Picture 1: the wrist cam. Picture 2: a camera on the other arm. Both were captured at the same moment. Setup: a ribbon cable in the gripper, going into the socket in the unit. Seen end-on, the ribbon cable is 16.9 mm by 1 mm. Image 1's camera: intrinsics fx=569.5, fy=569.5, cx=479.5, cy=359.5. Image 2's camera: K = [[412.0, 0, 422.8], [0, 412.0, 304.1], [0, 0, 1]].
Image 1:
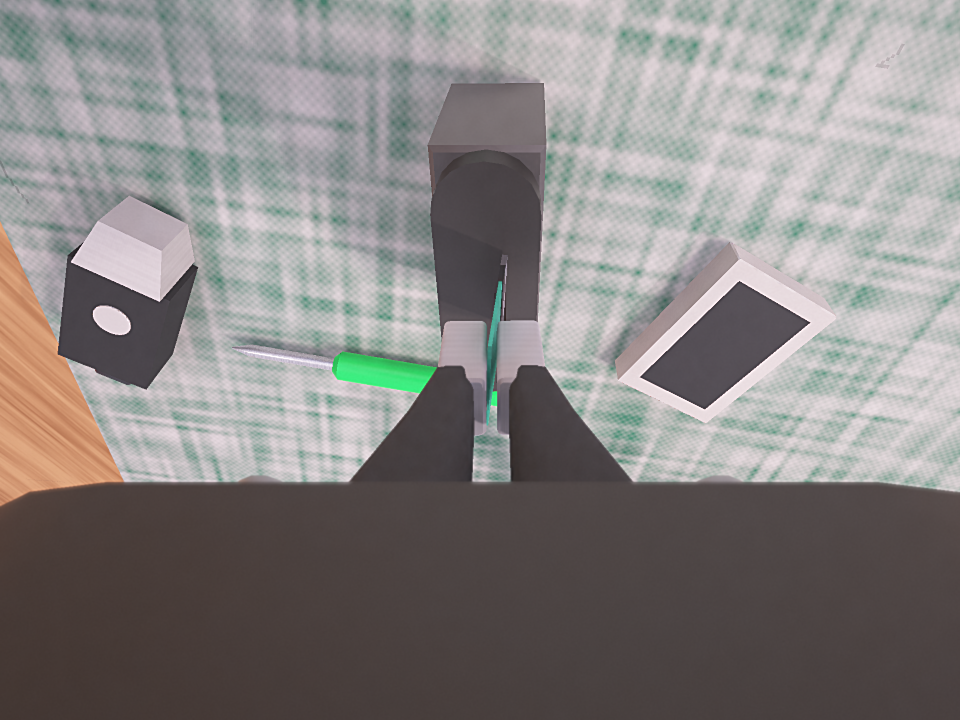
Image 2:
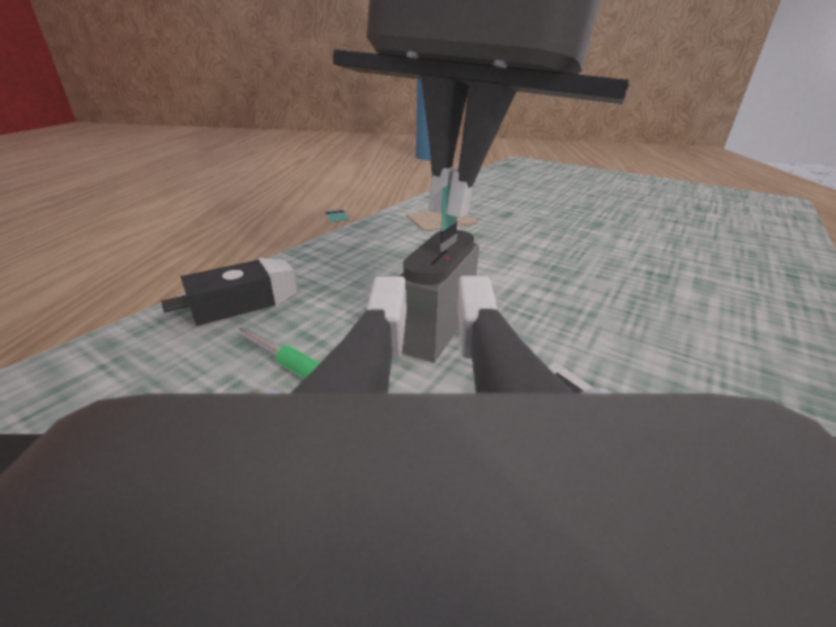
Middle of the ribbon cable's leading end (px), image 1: (502, 292)
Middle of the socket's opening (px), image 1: (500, 328)
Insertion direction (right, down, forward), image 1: [0.07, -0.65, 0.75]
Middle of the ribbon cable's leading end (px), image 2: (448, 246)
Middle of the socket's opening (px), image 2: (438, 256)
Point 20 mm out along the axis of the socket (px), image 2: (440, 214)
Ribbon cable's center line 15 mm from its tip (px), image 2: (449, 215)
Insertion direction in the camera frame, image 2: [-0.02, 0.85, 0.52]
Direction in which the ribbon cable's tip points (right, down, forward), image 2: [-0.01, 0.88, 0.47]
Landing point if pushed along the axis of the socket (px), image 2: (448, 248)
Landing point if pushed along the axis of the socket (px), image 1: (502, 288)

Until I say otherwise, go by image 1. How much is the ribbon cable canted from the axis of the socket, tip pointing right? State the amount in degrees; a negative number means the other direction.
2.3

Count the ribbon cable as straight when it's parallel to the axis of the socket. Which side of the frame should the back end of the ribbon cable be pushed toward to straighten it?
Right

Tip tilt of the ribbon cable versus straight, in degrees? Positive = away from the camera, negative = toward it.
+2.3°

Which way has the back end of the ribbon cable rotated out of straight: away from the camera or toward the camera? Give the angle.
Toward the camera, 2.3°

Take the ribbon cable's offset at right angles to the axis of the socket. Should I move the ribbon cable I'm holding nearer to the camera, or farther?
I should move it farther.

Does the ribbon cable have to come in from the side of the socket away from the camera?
No

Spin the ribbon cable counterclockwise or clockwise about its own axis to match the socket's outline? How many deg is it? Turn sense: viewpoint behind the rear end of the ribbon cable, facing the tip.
2.8 degrees counterclockwise

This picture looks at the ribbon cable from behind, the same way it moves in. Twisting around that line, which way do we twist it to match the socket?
Counterclockwise.

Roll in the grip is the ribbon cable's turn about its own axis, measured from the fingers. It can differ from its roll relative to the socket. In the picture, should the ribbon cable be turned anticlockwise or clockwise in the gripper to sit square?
anticlockwise

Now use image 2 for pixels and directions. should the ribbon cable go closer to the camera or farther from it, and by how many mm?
closer to the camera, 9.4 mm

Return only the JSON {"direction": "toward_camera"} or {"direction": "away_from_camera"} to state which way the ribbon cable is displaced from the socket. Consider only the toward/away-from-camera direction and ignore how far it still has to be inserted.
{"direction": "away_from_camera"}
